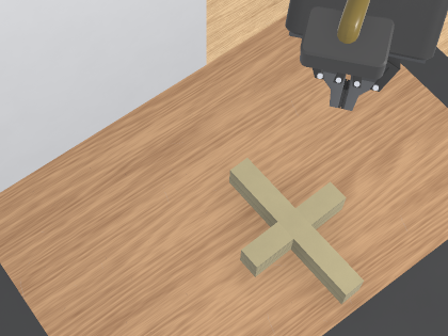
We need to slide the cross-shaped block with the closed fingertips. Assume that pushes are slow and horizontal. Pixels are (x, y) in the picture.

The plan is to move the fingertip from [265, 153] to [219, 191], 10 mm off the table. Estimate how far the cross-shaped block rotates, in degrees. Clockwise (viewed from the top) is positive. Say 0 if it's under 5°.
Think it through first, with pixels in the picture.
In the picture, it goes mostly left.
The center of mass is at [293, 228].
The push's line passes above the center of mass.
Pushing left, above the center of mass, turns it counterclockwise.
Answer: -28
